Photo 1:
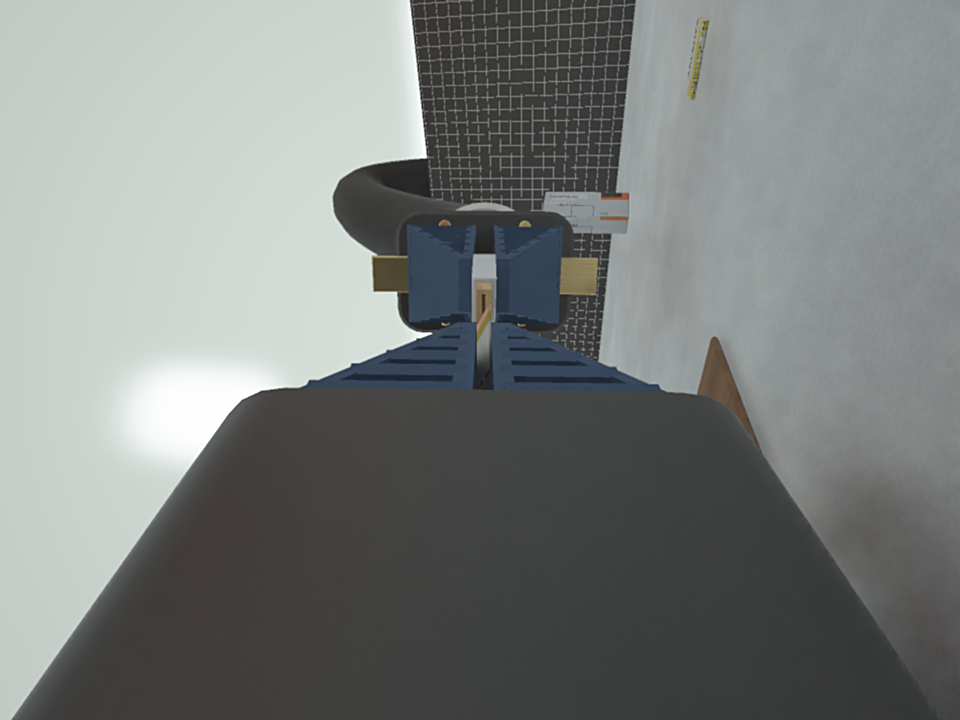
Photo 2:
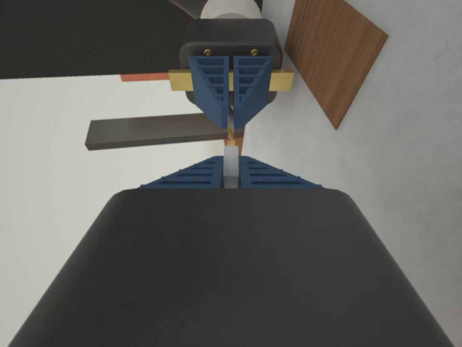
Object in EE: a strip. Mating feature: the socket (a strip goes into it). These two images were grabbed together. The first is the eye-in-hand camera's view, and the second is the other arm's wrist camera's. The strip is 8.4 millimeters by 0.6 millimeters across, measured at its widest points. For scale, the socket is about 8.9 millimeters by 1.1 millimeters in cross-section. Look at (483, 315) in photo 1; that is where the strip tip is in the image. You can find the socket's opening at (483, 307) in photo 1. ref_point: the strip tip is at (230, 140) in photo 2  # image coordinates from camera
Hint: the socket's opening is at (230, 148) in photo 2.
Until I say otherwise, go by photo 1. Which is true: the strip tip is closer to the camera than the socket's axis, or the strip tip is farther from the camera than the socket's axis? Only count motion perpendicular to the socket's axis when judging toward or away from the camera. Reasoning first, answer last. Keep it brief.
Photo 1: leading end at (483, 315), socket at (483, 307)
Photo 2: leading end at (230, 140), socket at (230, 148)
Let g be the gap along the axis, d the offset away from photo 1's camera, and s the offset to the right in photo 1
s ≈ 0.0 mm
In photo 1 it looks 2.3 mm out along the axis: 0.45 g + 0.9 d = 2.3
In photo 2 it looks 5.0 mm out along the axis: 0.71 g + 0.71 d = 5.0
Solving: g = 9.0 mm, d = -1.9 mm
Answer: Closer
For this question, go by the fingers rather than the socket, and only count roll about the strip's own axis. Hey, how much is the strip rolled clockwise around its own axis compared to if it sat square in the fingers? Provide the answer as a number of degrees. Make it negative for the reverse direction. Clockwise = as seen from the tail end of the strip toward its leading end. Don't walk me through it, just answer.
25
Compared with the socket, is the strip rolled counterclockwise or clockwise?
Clockwise
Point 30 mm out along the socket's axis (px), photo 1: (483, 359)
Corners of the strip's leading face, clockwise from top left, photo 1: (488, 303), (490, 304), (478, 327), (476, 326)
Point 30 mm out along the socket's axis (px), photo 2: (230, 116)
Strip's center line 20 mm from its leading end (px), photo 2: (230, 119)
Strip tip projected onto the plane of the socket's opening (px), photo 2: (230, 151)
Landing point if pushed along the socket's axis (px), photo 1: (483, 302)
